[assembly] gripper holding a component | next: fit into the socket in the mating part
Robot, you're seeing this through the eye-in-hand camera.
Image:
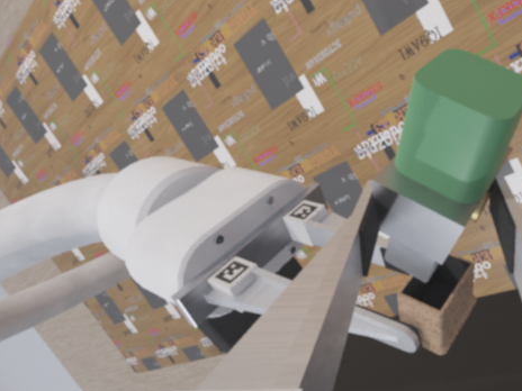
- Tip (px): [420, 250]
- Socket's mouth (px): [436, 277]
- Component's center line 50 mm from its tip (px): [456, 143]
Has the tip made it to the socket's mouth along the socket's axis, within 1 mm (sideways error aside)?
No
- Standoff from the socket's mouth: 16 mm
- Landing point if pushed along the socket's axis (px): [422, 280]
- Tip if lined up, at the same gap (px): [436, 248]
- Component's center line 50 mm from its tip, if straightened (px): [413, 134]
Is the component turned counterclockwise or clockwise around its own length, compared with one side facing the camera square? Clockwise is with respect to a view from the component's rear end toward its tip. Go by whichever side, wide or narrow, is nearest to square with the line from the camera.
Clockwise
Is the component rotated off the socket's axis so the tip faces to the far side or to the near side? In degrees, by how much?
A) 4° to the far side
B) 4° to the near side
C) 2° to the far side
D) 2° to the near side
A
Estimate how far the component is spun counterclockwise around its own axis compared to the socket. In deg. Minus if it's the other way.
4
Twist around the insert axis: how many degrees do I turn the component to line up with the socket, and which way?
4°, clockwise
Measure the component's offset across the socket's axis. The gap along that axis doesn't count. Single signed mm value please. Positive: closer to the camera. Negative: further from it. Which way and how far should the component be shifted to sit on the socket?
-1
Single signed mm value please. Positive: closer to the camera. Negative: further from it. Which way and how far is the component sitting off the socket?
1
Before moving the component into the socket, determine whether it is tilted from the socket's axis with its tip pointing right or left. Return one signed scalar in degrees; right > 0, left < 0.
-14
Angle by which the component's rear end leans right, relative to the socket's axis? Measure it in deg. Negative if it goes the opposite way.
14
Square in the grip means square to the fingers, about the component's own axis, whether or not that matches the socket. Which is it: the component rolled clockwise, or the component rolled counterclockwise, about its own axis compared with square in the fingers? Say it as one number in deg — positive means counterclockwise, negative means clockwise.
-26
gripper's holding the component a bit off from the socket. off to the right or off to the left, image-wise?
to the left
